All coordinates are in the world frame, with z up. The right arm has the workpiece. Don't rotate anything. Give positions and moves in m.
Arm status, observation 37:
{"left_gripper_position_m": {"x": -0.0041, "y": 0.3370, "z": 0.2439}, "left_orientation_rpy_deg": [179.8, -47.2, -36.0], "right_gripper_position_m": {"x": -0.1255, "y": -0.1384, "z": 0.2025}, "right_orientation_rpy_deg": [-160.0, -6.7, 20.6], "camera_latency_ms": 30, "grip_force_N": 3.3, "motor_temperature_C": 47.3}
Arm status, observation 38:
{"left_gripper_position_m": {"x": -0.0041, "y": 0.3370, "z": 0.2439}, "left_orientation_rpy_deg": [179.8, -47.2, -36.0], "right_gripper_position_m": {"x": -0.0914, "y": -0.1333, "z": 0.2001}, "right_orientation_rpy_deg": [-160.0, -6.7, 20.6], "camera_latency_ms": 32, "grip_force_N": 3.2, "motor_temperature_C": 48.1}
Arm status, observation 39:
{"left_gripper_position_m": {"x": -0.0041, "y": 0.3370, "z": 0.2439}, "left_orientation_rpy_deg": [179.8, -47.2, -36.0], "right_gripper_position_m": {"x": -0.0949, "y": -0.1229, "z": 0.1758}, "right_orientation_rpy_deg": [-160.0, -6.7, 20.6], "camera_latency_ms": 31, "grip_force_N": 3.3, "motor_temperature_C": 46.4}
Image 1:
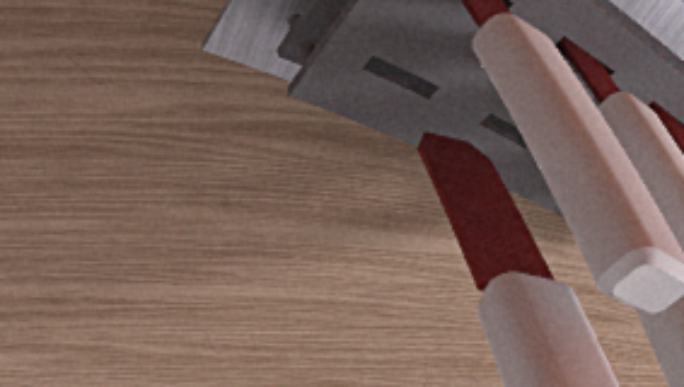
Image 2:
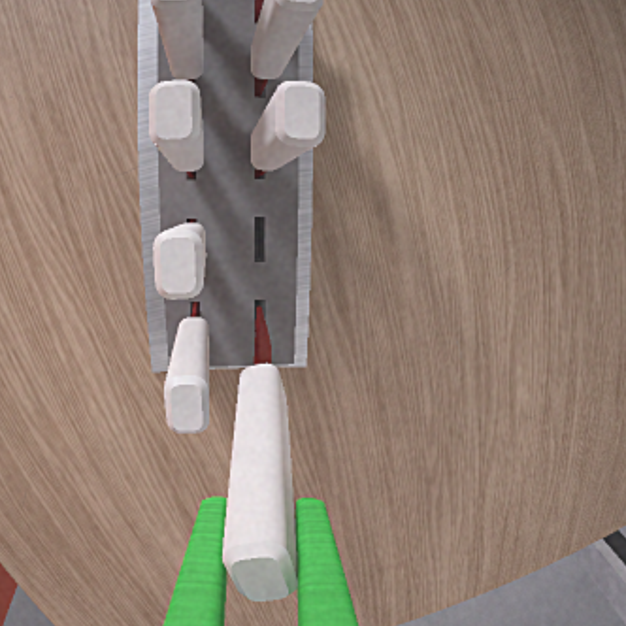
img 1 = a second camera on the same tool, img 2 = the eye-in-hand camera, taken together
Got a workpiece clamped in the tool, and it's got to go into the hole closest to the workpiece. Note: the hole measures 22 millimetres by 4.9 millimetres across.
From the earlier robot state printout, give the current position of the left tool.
{"x": -0.0041, "y": 0.3370, "z": 0.2439}
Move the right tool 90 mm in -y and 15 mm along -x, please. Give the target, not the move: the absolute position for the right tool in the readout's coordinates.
{"x": -0.1099, "y": -0.2129, "z": 0.1758}
